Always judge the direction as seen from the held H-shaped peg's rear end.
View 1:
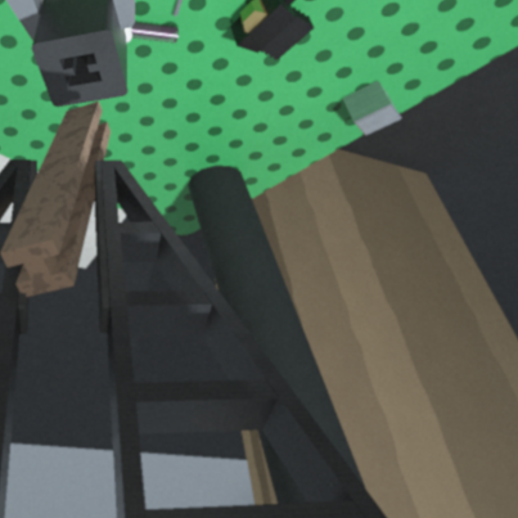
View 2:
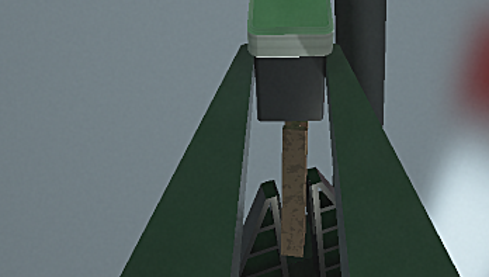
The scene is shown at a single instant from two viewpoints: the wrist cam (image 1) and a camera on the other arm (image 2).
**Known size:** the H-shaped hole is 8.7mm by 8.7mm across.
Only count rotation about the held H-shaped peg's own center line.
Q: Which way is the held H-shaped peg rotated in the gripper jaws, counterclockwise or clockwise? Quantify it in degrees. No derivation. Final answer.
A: Counterclockwise, 23°

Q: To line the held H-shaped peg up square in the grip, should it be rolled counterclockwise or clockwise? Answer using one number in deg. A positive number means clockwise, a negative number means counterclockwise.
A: 23
